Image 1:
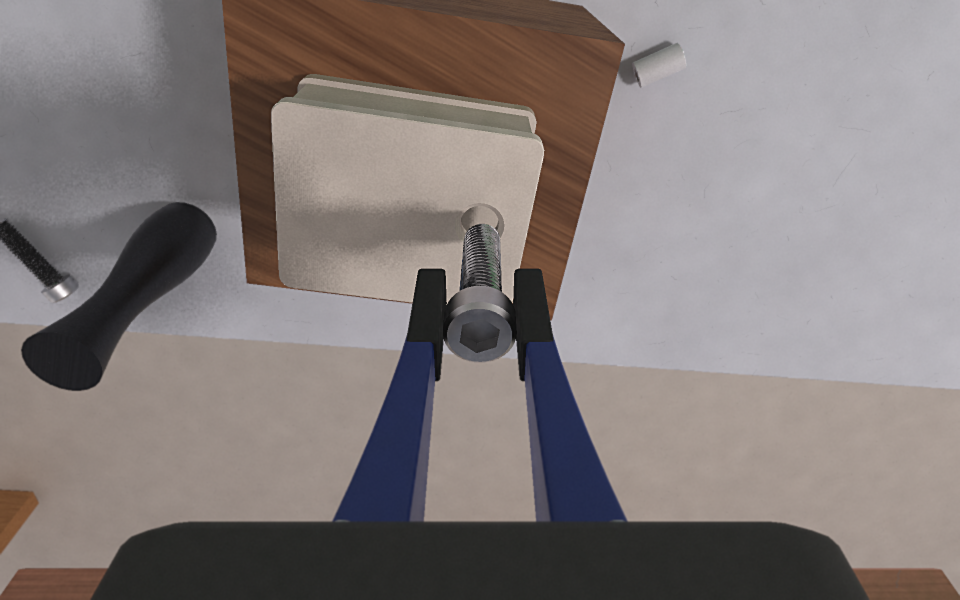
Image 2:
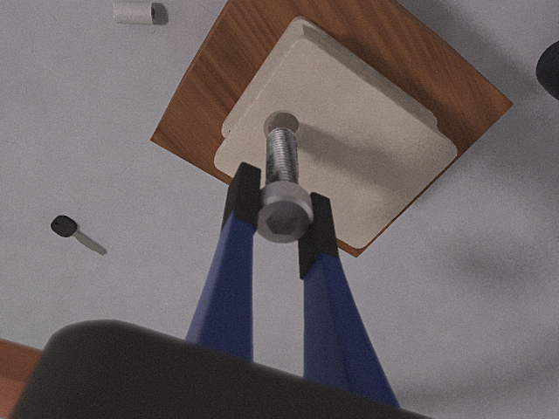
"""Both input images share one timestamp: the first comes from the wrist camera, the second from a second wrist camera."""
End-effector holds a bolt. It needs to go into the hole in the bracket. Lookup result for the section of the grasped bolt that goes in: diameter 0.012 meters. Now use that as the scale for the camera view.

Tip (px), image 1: (482, 239)
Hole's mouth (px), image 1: (479, 226)
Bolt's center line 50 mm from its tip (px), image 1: (479, 326)
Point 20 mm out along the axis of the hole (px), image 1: (479, 254)
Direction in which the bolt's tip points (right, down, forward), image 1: [0.01, -0.54, 0.84]
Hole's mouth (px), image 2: (283, 129)
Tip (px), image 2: (281, 140)
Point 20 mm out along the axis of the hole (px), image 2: (284, 151)
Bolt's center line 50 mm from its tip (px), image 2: (282, 214)
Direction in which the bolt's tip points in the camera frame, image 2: [0.00, -0.58, 0.81]
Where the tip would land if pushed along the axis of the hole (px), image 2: (281, 129)
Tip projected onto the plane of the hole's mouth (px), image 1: (481, 225)
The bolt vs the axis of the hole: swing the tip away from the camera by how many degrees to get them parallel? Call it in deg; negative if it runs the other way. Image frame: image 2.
+1
